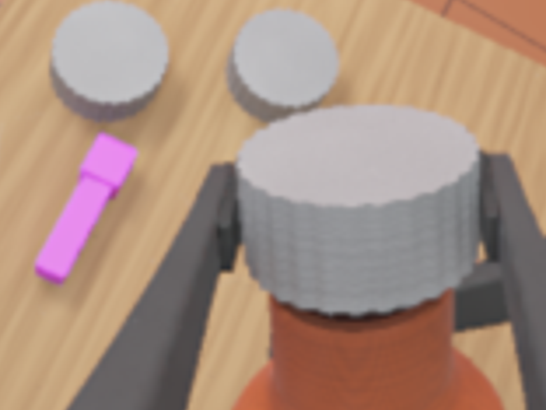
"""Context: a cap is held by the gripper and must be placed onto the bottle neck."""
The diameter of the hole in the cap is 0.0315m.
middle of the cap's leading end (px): [362, 247]
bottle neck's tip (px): [359, 271]
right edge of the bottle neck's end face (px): [447, 266]
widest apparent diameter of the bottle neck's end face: 178 px
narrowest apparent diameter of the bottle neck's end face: 112 px
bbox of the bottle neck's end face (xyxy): [270, 219, 447, 331]
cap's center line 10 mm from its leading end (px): [359, 190]
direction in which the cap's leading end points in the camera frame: [0.03, 0.96, 0.27]
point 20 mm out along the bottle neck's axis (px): [354, 164]
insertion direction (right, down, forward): [0.02, 0.92, 0.39]
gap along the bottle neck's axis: 4 mm
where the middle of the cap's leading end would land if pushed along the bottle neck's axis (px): [363, 269]
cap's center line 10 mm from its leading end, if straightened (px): [360, 194]
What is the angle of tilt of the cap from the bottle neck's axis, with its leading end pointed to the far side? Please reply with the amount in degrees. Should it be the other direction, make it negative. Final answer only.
-7
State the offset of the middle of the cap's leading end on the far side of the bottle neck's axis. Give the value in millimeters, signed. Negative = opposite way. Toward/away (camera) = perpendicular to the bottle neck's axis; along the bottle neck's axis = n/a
0
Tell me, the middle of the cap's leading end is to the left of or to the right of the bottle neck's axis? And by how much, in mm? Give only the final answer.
1 mm right
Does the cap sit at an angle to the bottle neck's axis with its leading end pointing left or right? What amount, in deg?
0°
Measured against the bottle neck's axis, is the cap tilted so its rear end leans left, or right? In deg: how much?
0°
